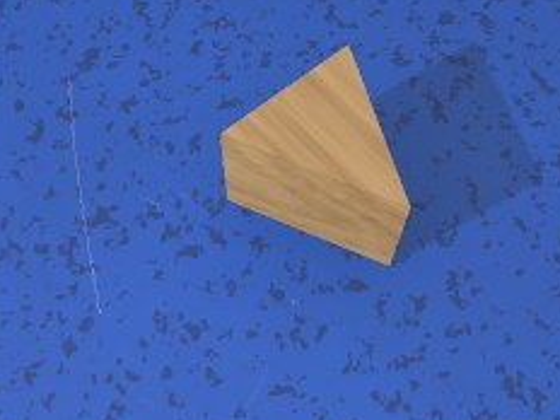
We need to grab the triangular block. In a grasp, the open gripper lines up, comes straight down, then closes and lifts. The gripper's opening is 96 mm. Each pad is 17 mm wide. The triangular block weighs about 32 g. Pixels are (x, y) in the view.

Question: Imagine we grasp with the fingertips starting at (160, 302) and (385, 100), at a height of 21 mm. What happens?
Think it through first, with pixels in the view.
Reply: Way in: clear.
The fingers overlap it by 22 mm from their tips.
Width at the pads: 40 mm
Once gripped, the pads press on it about 25° from head-on.
Weight: about 32 g
Center of mass: (321, 161), 2 mm horizontally from the middle of where it's gripped
The pads can hold that.
Answer: It's held firmly, and lifts cleanly.
